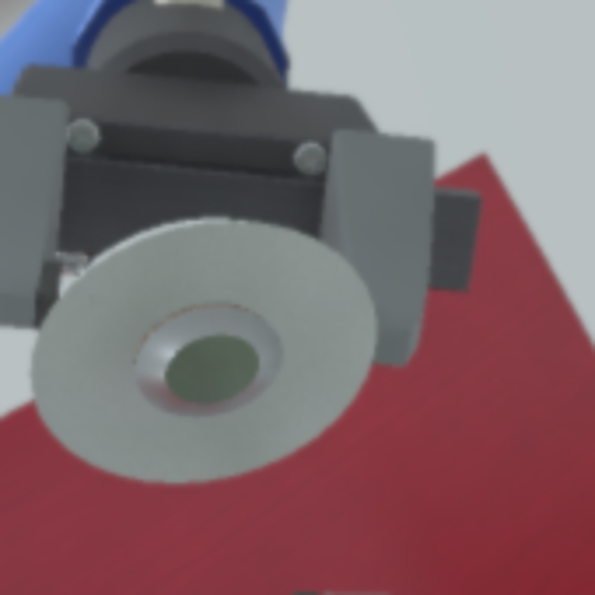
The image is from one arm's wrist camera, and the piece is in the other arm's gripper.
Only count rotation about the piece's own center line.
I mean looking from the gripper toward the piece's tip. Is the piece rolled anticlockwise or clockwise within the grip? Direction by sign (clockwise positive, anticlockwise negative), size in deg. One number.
20

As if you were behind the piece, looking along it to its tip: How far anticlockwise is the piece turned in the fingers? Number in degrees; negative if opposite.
-20
